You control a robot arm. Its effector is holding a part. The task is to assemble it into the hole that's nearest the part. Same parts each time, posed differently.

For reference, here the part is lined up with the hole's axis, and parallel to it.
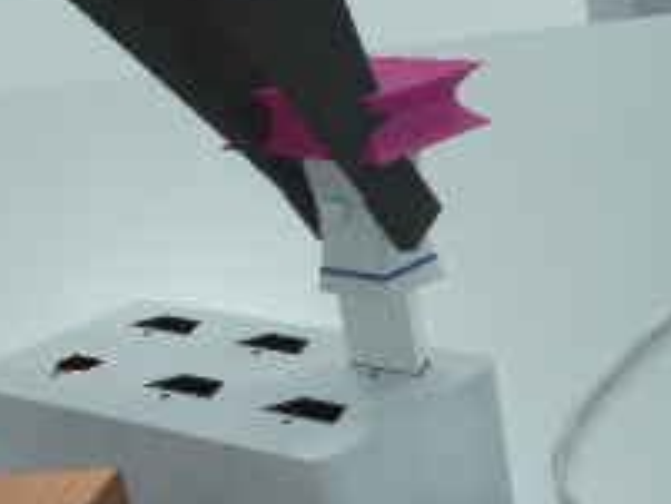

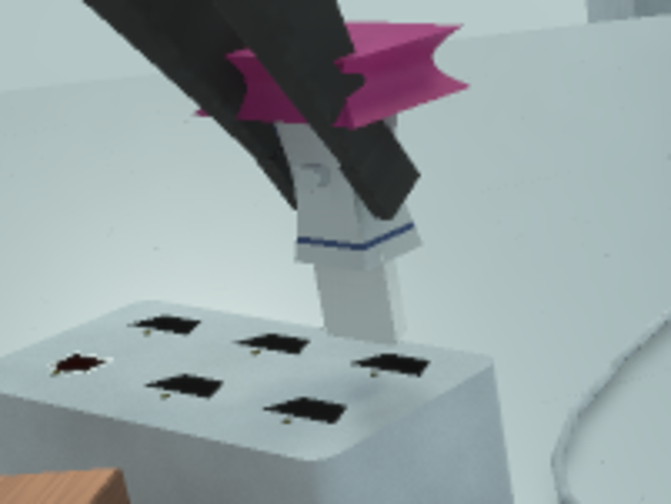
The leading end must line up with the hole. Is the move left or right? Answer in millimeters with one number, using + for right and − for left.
4

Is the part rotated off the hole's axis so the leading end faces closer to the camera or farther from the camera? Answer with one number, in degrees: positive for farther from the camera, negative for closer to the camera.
0

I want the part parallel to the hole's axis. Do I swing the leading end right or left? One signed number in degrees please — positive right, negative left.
0

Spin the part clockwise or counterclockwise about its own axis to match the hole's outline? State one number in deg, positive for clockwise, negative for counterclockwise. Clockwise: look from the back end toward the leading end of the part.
0

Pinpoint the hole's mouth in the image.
(395, 363)

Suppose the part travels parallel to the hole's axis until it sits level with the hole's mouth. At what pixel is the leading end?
(379, 371)
